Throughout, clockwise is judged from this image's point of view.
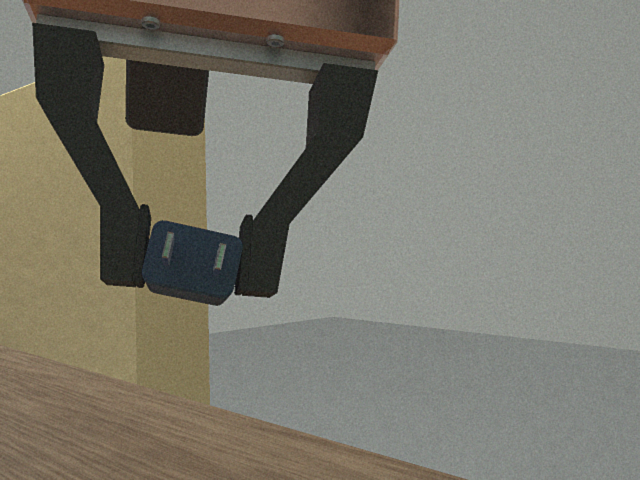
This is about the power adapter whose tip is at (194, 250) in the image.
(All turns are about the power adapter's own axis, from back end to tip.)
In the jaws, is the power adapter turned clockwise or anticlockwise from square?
clockwise

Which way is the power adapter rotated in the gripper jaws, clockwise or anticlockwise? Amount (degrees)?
clockwise, 7.4 degrees
